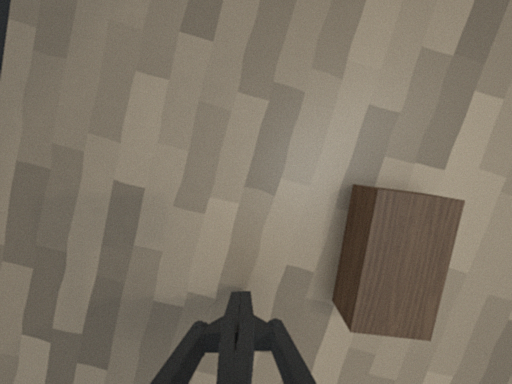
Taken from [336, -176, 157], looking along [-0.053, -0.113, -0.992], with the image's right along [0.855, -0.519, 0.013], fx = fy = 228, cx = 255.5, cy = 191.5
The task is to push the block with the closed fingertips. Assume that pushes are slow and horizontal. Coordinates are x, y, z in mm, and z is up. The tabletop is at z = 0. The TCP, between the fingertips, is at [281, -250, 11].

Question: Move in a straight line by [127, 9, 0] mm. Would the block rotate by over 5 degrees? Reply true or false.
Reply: true

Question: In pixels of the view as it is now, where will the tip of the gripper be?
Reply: [400, 191]

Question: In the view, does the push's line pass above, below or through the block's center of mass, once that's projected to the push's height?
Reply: Above it
